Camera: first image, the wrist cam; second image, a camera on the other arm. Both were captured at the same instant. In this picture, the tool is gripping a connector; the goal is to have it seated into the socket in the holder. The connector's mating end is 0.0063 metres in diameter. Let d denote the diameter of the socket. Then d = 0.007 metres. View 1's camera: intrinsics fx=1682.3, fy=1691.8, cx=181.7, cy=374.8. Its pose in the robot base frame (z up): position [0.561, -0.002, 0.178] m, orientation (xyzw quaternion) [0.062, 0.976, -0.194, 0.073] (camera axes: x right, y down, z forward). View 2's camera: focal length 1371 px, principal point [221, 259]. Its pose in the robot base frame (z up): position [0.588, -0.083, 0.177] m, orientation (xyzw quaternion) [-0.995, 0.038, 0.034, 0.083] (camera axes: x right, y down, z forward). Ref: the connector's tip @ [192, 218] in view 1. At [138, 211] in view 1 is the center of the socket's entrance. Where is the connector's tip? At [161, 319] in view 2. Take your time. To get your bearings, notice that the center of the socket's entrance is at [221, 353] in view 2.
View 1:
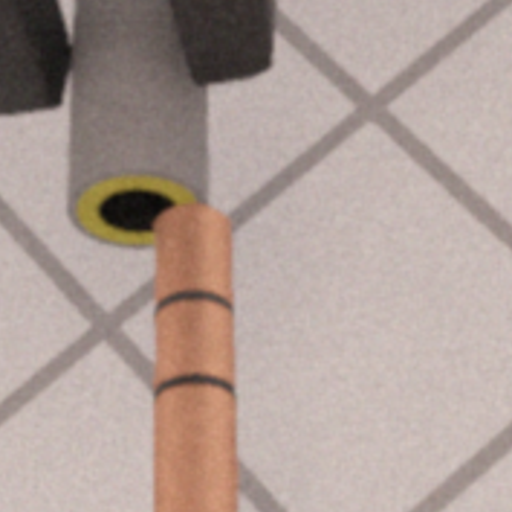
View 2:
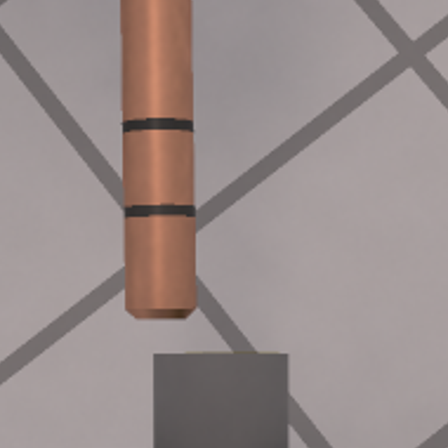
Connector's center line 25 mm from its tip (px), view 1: [196, 493]
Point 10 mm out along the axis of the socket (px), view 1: [137, 313]
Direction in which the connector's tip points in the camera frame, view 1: [-0.01, -0.86, 0.51]
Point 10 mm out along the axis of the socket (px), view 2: [220, 243]
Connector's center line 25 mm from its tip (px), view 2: [156, 38]
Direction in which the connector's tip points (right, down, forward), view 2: [0.02, 1.00, -0.02]
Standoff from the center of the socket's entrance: 3.1 mm
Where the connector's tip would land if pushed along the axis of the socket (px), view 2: [161, 354]
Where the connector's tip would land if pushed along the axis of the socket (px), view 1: [192, 187]

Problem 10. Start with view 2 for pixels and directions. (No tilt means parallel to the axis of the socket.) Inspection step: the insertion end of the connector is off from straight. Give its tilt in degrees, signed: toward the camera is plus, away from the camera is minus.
-2°

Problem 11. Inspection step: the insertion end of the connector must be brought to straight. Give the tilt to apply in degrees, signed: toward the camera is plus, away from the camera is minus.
2°

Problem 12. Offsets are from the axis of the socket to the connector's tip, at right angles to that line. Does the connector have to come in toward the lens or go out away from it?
out

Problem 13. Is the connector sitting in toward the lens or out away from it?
in

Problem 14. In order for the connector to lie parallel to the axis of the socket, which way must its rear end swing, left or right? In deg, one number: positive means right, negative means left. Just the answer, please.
+1

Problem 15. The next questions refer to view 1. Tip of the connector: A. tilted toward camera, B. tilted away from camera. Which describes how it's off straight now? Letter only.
B

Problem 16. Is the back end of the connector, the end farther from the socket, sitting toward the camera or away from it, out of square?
Toward the camera
